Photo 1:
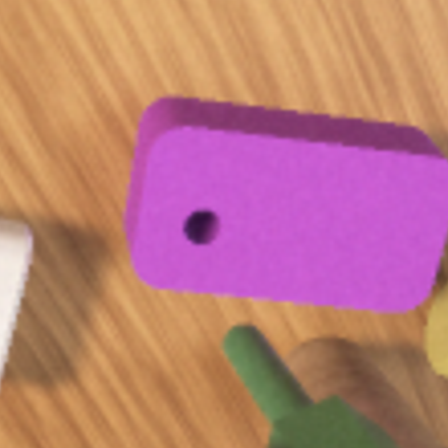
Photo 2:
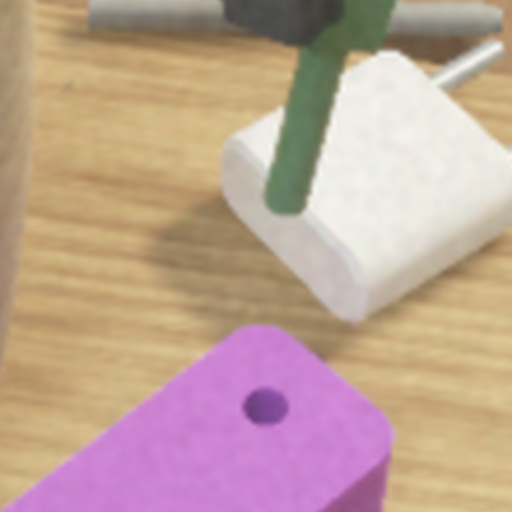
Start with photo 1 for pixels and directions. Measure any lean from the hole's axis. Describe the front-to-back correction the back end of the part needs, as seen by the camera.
Leaning away from the camera

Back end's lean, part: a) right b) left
a
